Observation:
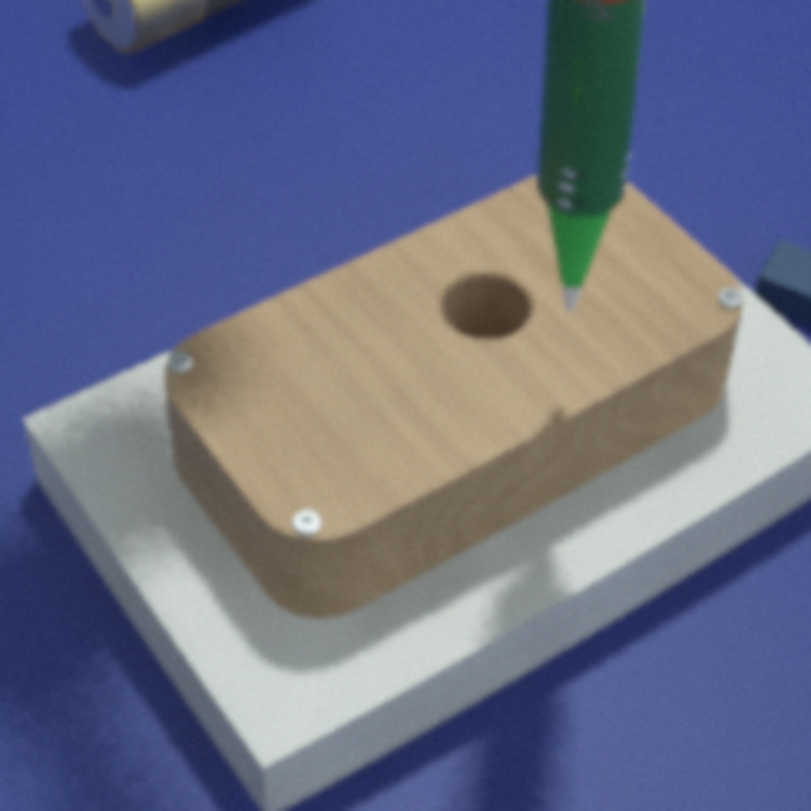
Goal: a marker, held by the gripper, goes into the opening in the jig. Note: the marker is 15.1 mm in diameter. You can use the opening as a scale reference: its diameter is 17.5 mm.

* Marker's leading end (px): [569, 308]
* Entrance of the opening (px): [486, 304]
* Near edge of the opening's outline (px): [482, 337]
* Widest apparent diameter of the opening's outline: 90 px
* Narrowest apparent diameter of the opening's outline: 64 px
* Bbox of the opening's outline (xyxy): [441, 273, 531, 337]
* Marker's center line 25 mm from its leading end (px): [579, 209]
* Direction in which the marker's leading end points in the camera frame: [0.08, 0.71, 0.70]
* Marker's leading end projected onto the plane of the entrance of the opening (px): [561, 376]
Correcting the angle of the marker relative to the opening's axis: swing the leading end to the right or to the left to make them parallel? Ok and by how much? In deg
1 degree left
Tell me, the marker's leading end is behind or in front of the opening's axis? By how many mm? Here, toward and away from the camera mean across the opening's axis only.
17.1 mm in front
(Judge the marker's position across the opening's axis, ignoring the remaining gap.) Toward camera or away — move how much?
17.1 mm away from the camera.
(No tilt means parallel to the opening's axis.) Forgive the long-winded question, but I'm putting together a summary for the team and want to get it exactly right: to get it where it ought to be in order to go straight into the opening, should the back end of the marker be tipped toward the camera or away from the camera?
Away
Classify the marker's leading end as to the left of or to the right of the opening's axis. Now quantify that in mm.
15.6 mm right
